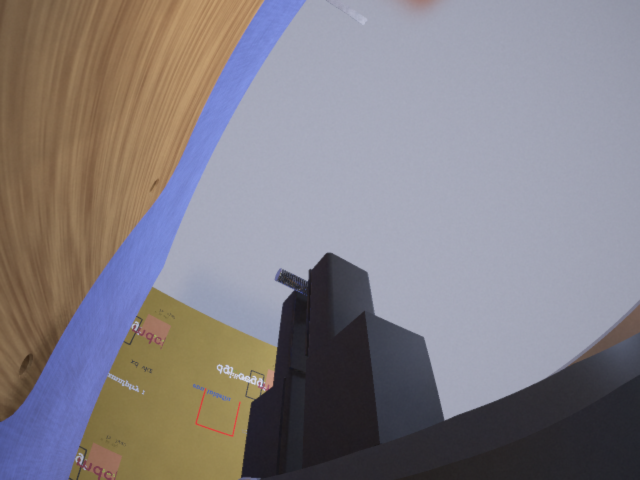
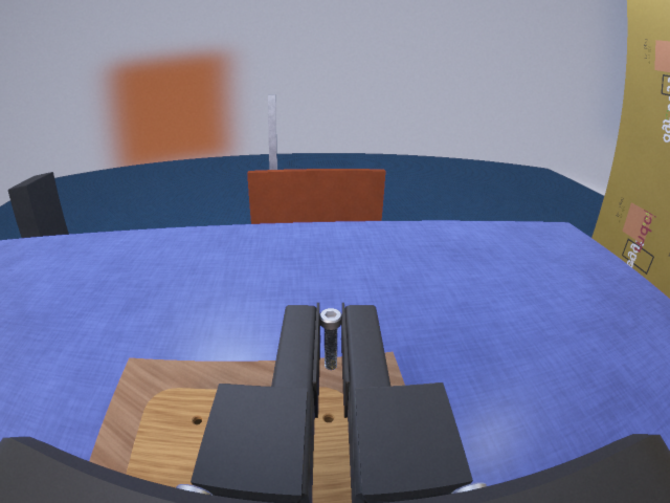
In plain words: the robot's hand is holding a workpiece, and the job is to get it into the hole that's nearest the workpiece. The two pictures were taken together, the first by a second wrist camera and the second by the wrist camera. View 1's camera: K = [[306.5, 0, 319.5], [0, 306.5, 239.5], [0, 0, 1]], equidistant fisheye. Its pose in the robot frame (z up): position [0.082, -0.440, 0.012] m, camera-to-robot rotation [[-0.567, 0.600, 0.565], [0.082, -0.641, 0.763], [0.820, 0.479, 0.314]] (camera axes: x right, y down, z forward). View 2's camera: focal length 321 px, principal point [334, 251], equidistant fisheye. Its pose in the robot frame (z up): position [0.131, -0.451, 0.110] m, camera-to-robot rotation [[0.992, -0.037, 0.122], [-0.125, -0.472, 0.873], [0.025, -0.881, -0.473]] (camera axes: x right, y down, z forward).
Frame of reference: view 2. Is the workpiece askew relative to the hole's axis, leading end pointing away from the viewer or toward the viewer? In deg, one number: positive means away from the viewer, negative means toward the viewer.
-1

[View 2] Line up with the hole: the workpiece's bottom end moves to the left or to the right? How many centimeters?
0.04 cm left

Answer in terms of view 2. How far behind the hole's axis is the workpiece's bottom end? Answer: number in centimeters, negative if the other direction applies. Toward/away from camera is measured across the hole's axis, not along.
-0.65

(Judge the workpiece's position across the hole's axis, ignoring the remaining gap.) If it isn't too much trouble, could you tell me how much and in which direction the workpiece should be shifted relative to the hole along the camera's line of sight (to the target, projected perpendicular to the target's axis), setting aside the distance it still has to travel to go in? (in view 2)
6.5 mm away from the camera

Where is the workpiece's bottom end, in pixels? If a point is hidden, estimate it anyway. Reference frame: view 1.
[277, 274]

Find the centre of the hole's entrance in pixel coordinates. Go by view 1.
[154, 186]

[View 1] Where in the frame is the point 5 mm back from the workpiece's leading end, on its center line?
[293, 281]

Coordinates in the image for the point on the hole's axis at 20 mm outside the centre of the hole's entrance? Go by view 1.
[214, 222]

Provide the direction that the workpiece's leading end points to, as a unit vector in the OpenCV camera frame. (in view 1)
[-0.83, -0.46, -0.32]

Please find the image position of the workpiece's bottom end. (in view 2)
[330, 365]

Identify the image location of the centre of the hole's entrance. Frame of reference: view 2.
[328, 418]

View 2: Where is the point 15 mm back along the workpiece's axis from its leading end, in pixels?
[330, 330]

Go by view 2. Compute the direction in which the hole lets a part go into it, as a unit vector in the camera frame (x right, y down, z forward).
[-0.03, 0.88, 0.47]

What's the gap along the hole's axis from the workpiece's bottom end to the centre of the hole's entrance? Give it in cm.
4.16 cm

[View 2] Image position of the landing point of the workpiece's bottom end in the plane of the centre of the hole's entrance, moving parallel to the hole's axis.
[329, 431]

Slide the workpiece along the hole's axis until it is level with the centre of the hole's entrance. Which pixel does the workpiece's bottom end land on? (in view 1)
[142, 198]
